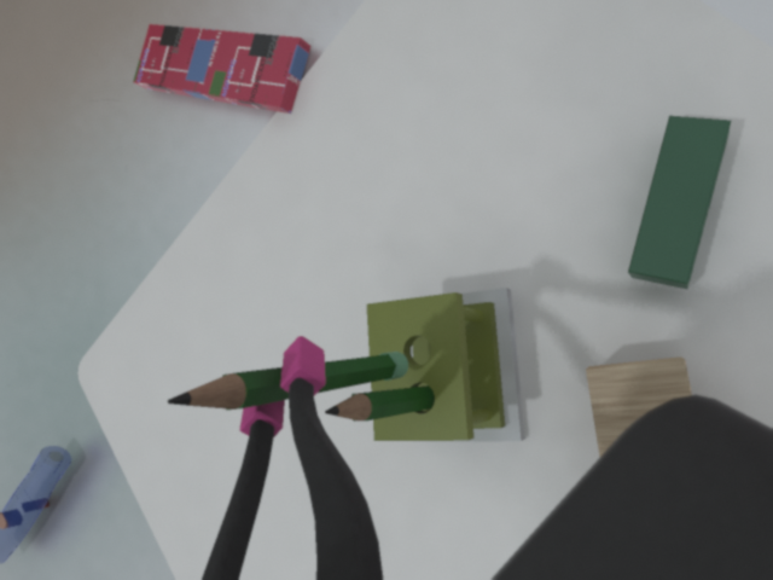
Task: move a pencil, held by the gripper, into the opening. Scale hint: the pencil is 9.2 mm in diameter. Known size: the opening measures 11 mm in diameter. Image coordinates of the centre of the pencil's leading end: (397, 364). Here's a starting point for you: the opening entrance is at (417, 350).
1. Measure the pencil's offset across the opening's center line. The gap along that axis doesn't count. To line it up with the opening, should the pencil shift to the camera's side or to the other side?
the camera's side
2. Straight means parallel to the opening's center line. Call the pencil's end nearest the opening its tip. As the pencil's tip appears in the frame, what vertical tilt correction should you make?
Tip tilted down
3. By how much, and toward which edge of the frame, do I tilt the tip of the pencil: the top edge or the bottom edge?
3.5° toward the bottom edge
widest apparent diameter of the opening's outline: 31 px
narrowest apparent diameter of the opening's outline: 28 px
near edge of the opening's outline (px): (431, 350)
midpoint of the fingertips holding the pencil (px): (284, 372)
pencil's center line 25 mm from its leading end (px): (361, 370)
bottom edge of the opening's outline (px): (417, 365)
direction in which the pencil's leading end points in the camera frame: [0.46, 0.04, 0.88]
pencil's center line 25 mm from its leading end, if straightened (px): (361, 365)
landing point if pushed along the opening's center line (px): (409, 364)
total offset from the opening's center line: 5.9 mm
